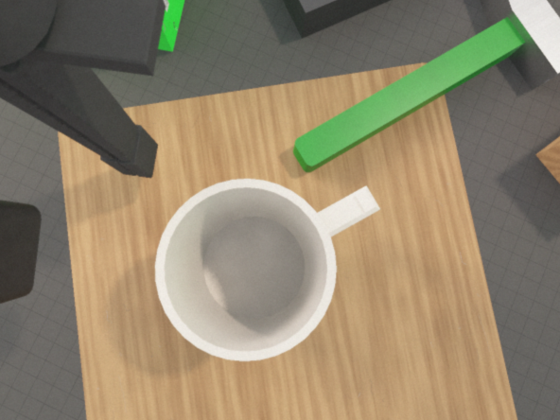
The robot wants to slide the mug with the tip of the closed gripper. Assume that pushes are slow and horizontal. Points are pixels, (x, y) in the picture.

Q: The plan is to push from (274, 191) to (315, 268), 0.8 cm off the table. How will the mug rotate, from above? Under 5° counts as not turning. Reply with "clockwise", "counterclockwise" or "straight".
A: clockwise
